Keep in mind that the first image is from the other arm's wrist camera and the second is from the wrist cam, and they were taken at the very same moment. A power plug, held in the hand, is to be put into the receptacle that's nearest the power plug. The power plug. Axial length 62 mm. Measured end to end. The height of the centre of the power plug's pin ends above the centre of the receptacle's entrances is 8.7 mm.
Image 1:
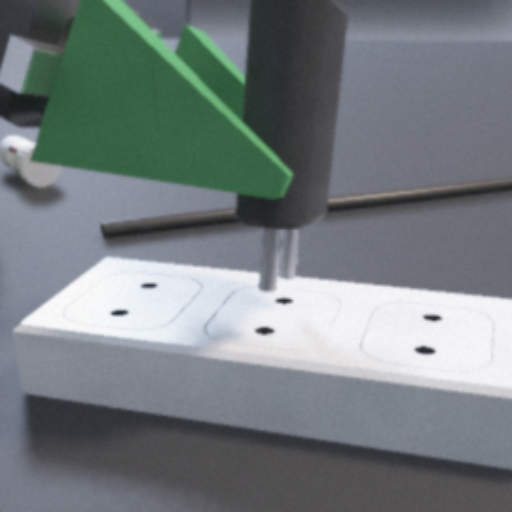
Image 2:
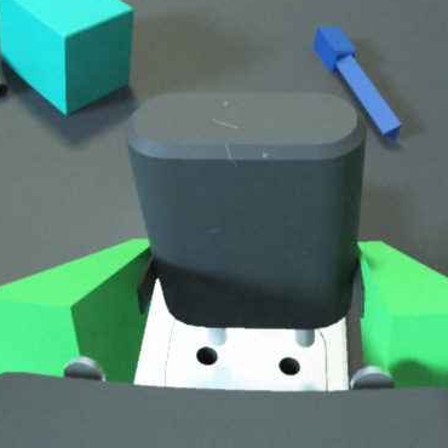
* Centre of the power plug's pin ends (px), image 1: [277, 285]
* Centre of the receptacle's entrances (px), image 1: [274, 315]
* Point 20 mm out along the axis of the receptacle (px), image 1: [276, 236]
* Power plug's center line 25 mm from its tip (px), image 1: [286, 176]
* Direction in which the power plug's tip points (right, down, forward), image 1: [-0.08, 0.94, 0.35]
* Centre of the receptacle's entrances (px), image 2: [248, 361]
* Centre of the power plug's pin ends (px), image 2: [261, 340]
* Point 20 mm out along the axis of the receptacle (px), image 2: [262, 315]
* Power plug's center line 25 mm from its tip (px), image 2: [255, 269]
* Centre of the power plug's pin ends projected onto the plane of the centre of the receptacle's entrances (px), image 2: [255, 359]
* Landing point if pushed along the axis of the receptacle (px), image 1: [276, 318]
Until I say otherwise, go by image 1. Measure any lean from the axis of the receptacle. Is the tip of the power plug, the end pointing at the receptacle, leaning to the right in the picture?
No
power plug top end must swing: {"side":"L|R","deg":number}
{"side":"L","deg":4.0}
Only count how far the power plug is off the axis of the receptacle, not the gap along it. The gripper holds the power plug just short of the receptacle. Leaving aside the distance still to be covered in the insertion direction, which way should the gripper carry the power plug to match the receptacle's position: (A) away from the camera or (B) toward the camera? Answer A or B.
A
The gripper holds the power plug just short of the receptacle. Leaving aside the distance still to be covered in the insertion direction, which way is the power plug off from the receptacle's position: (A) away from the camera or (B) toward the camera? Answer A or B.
B
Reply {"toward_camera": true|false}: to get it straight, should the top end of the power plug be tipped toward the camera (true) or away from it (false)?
{"toward_camera": true}
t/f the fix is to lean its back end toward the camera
true
